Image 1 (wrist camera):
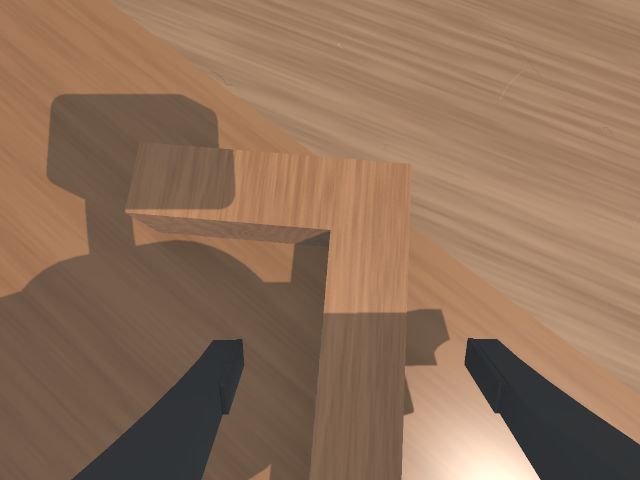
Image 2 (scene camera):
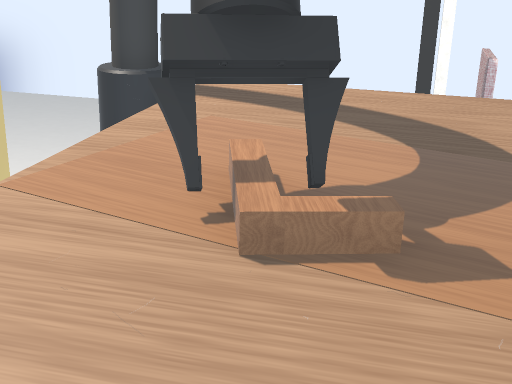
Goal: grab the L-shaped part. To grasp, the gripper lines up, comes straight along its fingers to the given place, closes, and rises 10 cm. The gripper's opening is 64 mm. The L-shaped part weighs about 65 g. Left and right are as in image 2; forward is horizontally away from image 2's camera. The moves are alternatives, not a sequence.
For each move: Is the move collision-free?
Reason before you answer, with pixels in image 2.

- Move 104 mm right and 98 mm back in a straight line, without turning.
Path of the gripper's tip: [256, 188] to [491, 266]
Height above the table: 16 mm to 16 mm
After 28 mm, a finger hits the L-shaped part at [237, 200].
Answer: No.

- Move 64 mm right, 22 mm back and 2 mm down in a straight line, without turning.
Path of the gripper's tip: [256, 188] to [371, 208]
Height above the table: 16 mm to 14 mm
After 21 mm, a finger hits the L-shaped part at [236, 194].
Answer: No.

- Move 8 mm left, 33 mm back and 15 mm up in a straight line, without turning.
Path of the gripper's tip: [256, 188] to [242, 181]
Height above the table: 16 mm to 31 mm
Nothing is in the way.
Answer: Yes.

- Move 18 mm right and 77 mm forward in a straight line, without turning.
Path of the gripper's tip: [256, 188] to [282, 153]
Height above the table: 16 mm to 16 mm
After 61 mm, a finger hits the L-shaped part at [231, 159].
Answer: No.
